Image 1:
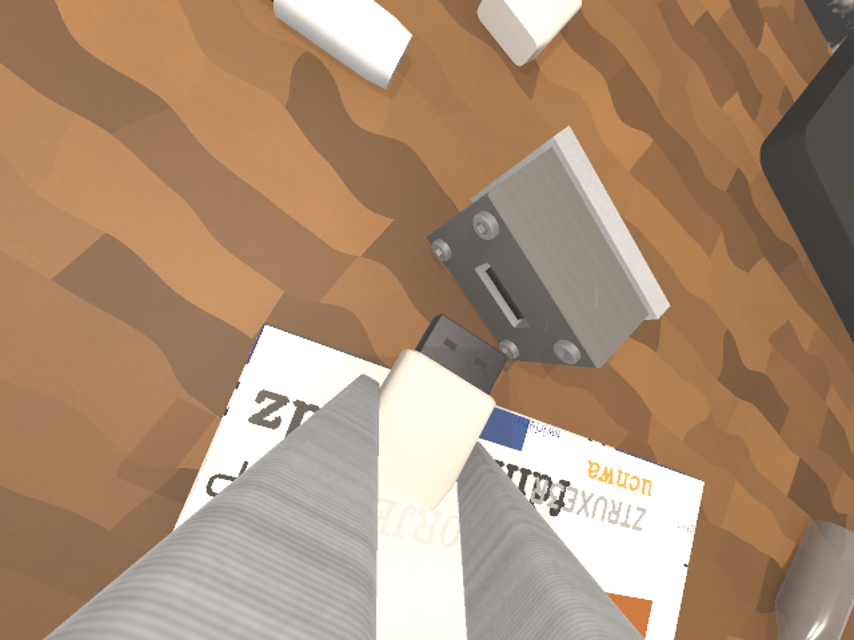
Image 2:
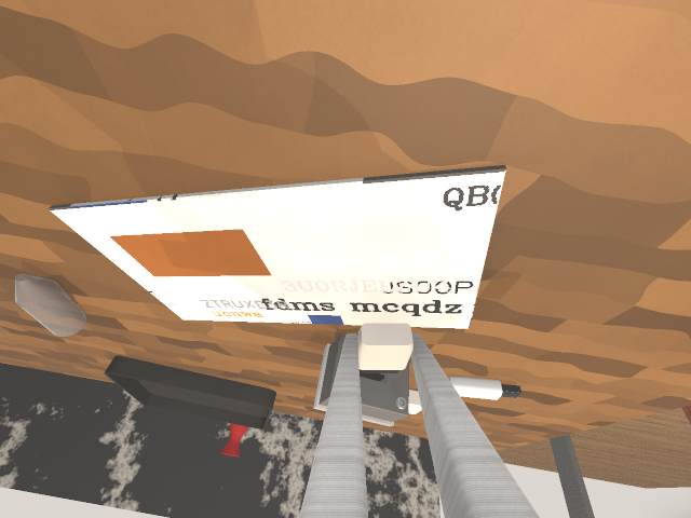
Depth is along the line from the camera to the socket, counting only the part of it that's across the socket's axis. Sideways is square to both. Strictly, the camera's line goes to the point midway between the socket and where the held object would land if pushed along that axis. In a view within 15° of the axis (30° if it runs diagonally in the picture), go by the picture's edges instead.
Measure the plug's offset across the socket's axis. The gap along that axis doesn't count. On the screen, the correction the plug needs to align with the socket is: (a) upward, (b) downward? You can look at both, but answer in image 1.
(a) upward
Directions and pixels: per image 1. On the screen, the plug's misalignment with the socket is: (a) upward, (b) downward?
(b) downward
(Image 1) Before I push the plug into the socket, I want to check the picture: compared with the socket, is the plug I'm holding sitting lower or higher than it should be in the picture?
lower
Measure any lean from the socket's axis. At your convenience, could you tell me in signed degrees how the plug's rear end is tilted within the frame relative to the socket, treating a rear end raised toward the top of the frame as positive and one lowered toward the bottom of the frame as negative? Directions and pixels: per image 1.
-19°
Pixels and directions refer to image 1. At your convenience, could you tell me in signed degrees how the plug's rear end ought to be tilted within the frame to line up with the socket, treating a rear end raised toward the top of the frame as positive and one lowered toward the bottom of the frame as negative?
+19°
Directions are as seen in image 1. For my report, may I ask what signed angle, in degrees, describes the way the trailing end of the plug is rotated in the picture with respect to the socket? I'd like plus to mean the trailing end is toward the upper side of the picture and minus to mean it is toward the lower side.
-19°
